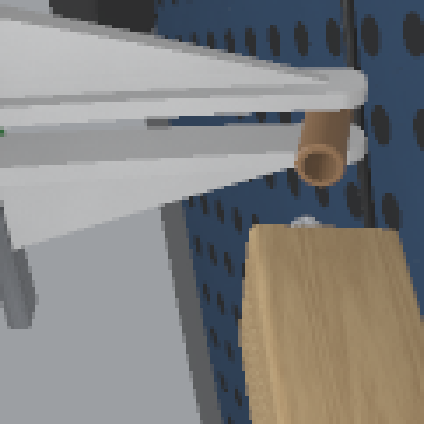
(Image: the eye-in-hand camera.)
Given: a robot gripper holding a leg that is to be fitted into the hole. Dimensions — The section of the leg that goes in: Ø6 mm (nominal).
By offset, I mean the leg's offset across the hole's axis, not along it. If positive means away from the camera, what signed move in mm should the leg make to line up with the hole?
+4.7 mm

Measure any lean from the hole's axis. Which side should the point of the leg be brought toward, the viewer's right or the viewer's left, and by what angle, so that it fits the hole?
The viewer's right, 11°

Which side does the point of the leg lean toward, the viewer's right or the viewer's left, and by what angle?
The viewer's left, 11°

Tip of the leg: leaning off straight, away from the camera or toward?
Away
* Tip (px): [305, 229]
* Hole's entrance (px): [320, 166]
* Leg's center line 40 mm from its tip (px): [336, 384]
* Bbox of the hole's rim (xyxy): [302, 151, 337, 181]
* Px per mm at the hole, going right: 5.0
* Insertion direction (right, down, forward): [0.01, -0.62, 0.79]
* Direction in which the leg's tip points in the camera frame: [-0.19, -0.57, 0.80]
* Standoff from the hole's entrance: 0.0277 m
